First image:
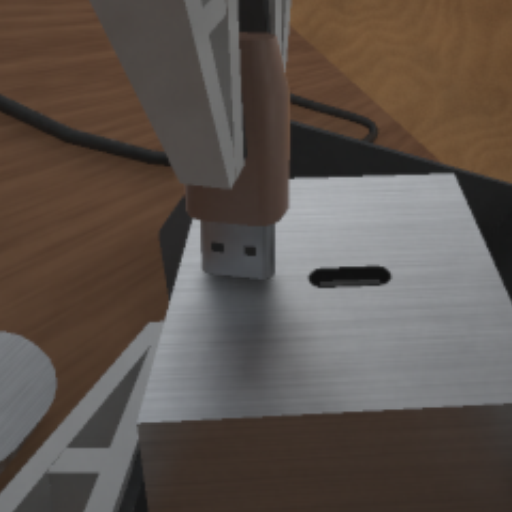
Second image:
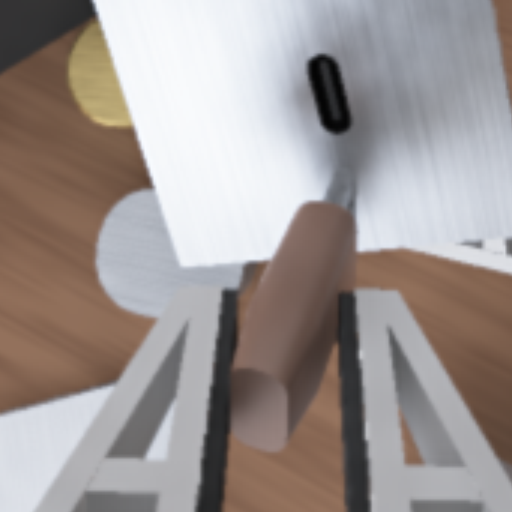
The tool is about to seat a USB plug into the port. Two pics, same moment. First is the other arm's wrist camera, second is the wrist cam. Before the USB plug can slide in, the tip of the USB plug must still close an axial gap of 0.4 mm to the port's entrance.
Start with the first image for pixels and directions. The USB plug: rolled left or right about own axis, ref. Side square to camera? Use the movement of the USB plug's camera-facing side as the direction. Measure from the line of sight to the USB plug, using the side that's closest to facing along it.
Left
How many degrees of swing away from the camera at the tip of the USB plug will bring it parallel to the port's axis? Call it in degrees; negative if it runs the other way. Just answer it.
+9
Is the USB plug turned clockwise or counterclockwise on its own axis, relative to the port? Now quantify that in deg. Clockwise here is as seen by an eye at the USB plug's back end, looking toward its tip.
Clockwise, 14°
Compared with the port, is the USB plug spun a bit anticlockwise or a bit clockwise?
clockwise
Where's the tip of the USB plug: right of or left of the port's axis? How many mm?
Left, 12.2 mm
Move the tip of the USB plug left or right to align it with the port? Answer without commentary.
Right
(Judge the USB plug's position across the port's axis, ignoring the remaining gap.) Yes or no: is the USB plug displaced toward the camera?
No
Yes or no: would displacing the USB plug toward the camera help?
Yes
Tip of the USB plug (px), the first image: (238, 272)
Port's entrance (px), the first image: (350, 276)
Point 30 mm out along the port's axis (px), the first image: (351, 11)
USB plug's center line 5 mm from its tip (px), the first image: (237, 229)
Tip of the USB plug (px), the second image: (345, 200)
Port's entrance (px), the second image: (329, 94)
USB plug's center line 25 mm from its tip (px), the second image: (262, 397)
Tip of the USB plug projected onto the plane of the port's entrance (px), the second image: (345, 198)
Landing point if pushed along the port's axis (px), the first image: (238, 275)
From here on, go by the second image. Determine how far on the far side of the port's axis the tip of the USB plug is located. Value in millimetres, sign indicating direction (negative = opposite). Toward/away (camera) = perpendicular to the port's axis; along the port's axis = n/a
+11.7
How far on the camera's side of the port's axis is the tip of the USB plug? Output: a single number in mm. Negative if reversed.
-11.7
